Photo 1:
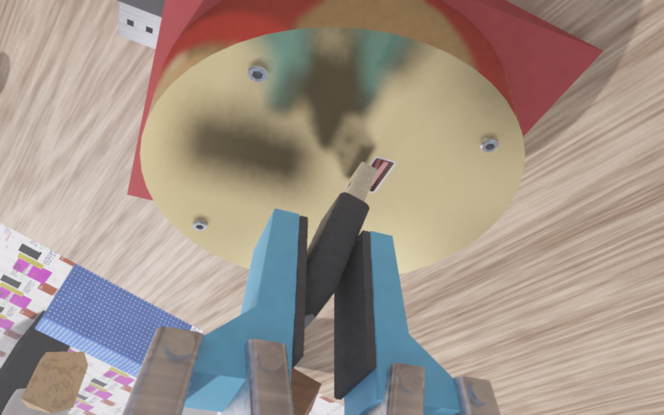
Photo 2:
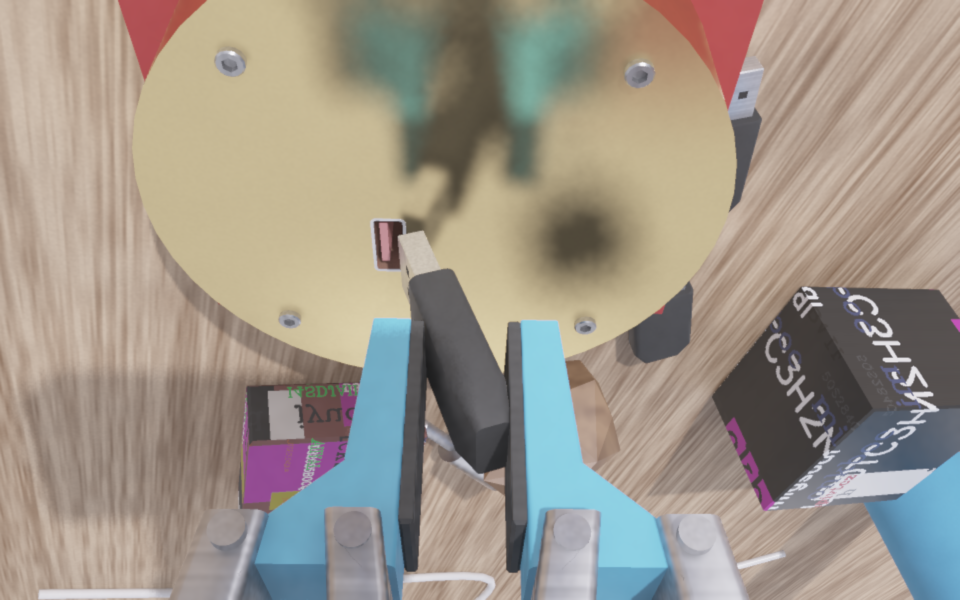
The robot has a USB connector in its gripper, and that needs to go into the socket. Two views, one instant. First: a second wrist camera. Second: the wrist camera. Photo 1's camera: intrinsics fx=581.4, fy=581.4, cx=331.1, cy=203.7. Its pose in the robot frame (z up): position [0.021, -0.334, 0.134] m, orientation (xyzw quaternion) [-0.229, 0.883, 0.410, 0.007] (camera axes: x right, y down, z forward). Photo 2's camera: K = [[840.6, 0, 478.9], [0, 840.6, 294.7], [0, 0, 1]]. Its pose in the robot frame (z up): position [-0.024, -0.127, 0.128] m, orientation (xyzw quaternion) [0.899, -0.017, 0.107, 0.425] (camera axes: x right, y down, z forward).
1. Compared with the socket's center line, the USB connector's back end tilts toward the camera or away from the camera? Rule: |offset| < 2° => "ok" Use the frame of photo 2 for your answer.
toward
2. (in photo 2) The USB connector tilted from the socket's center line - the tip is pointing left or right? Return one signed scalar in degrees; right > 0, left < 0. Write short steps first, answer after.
Tip at (412, 258)
30 mm back along its center line: (466, 386)
If it were straight, that would be at (401, 407)
The difference has a component of 62.3 px right
At about 6.67 px/mm, that's 62.3 / 6.67 = 9.3 mm
Its back end leans asin(9.3 / 30) = 18° that way, so its tip points left
Answer: -18
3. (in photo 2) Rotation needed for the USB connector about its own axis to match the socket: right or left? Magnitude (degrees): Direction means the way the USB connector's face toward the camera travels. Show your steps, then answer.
Across its tip, its midline runs from (399, 261) to (424, 255)
Matched to the socket, that would run from (399, 261) to (424, 256)
So it's rolled about 1° left
Answer: 1° right
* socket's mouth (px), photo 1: (374, 175)
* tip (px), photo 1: (361, 178)
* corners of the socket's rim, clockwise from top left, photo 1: (376, 157), (394, 162), (373, 192), (356, 187)
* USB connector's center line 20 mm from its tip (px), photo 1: (333, 239)
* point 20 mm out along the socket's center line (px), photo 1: (378, 240)
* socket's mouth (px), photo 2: (389, 245)
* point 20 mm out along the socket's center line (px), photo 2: (380, 338)
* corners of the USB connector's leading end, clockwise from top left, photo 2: (397, 235), (423, 229), (426, 281), (401, 286)
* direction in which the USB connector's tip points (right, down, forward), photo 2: [-0.33, -0.66, 0.67]
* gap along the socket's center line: 2.6 mm
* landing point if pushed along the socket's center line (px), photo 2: (413, 247)
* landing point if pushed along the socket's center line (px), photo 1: (360, 170)
